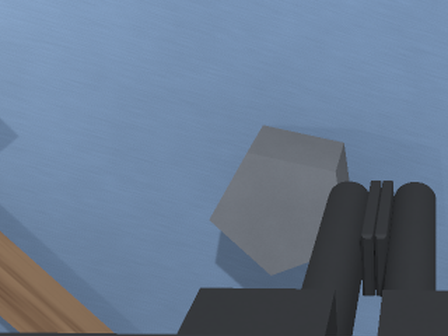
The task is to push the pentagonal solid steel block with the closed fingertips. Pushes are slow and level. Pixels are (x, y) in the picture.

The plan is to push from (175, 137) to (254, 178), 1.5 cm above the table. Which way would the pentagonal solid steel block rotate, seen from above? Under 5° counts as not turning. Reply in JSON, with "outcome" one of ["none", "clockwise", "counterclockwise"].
{"outcome": "none"}
